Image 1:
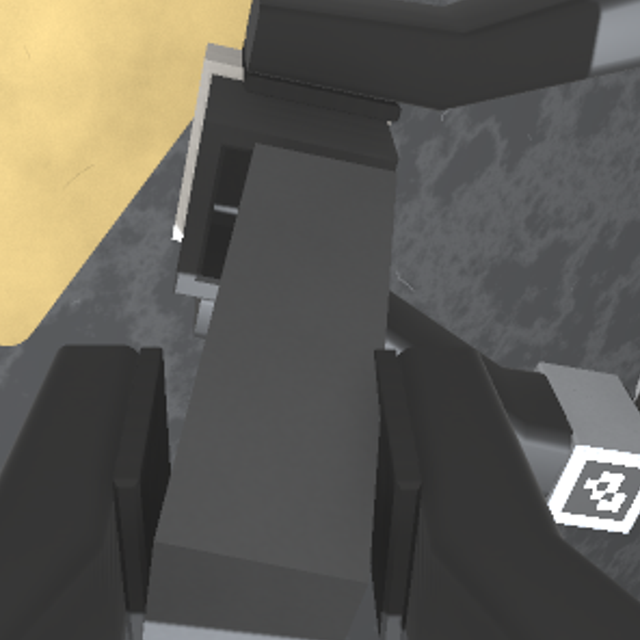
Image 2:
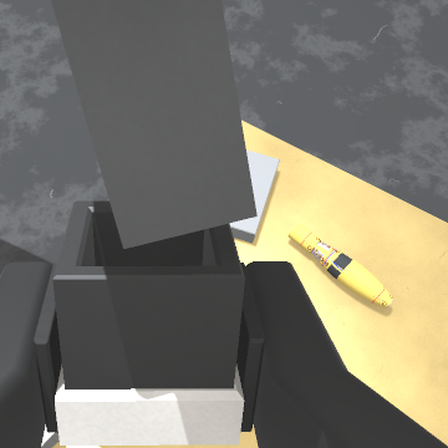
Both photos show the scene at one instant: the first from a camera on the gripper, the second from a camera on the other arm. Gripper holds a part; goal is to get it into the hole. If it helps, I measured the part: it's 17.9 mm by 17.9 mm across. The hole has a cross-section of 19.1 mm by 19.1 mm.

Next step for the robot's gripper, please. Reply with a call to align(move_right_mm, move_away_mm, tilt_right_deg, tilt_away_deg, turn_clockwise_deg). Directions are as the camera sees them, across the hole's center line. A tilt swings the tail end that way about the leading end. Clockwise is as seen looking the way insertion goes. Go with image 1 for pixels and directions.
align(-4.4, 4.0, 8, -12, 3)
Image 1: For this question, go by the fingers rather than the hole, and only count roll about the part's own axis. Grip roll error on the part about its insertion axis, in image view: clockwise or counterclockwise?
clockwise
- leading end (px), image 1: [313, 215]
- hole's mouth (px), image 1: [281, 229]
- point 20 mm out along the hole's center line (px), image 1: [282, 298]
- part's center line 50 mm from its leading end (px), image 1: [262, 524]
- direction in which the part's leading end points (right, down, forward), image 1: [0.13, -0.72, 0.69]
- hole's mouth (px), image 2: [148, 233]
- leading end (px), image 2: [183, 210]
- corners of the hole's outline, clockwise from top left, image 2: [91, 208], [205, 207], [217, 263], [80, 264]
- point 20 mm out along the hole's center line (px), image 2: [148, 99]
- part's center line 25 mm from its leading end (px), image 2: [140, 24]
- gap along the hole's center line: 0.0052 m
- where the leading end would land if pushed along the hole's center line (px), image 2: [182, 242]
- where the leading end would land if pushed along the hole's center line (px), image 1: [311, 200]
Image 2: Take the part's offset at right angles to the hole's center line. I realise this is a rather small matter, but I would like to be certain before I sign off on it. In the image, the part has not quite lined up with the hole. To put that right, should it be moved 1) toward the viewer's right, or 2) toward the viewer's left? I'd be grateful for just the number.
2
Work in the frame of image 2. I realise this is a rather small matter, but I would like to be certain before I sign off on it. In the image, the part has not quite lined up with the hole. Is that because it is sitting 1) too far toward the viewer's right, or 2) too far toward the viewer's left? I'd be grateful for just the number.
1
